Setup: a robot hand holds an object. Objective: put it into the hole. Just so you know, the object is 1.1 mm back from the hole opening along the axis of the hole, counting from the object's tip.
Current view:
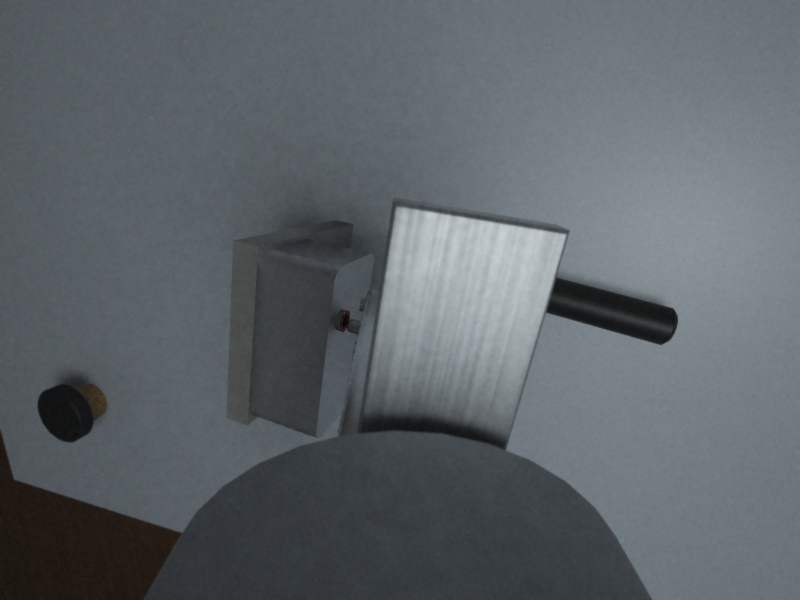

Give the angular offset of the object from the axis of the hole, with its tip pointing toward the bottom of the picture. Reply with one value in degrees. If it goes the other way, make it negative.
-1
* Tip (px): [348, 324]
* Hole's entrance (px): [345, 321]
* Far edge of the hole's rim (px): [347, 322]
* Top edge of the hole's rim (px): [347, 314]
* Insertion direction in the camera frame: [-0.94, -0.24, 0.24]
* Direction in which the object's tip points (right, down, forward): [-0.93, -0.27, 0.24]
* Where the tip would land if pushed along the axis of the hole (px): [346, 324]
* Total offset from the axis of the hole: 0.2 cm
